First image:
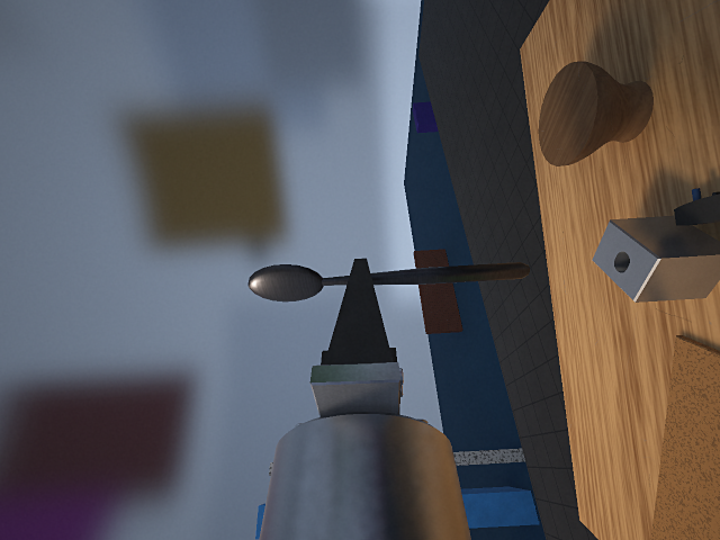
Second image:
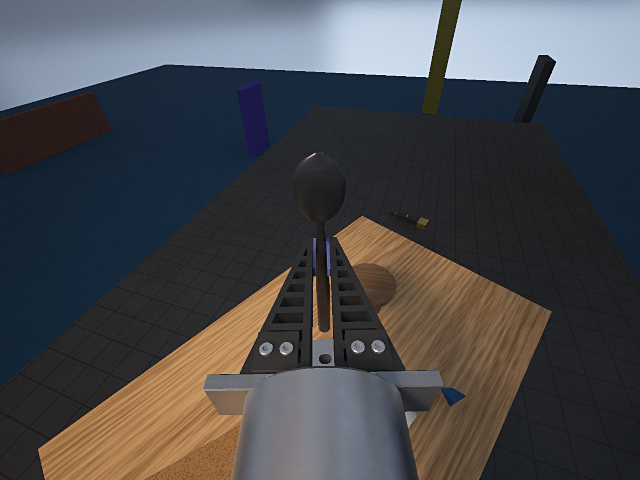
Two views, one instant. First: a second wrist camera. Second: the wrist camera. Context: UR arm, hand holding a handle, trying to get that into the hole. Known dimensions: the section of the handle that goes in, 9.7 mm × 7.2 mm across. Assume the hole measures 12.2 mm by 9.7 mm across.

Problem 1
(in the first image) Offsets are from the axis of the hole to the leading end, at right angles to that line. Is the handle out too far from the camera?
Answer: No
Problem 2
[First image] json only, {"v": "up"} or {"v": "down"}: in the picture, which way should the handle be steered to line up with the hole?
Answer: {"v": "up"}
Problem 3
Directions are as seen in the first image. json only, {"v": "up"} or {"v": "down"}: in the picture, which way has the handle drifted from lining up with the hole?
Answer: {"v": "down"}
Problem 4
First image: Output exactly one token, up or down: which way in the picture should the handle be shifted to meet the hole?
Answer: up
